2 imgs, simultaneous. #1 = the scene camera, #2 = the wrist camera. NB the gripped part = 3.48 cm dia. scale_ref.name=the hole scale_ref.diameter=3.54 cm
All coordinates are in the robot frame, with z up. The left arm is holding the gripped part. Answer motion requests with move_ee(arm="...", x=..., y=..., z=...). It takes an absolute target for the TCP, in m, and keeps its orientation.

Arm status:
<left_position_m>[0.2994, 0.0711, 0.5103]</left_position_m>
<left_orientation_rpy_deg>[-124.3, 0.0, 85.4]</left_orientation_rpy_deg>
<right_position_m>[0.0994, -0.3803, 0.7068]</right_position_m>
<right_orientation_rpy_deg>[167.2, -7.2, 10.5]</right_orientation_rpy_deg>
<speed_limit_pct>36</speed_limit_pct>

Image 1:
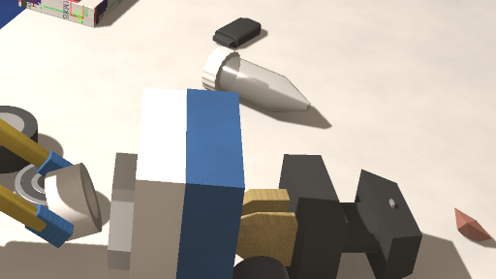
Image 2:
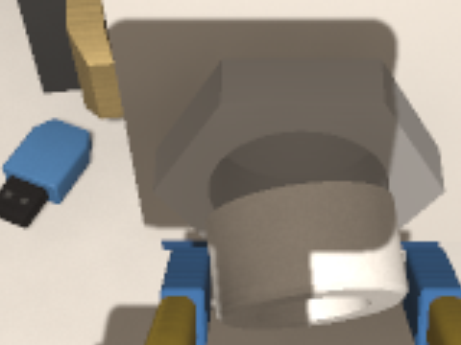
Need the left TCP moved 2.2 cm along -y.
move_ee(arm="left", x=0.2994, y=0.0491, z=0.5103)
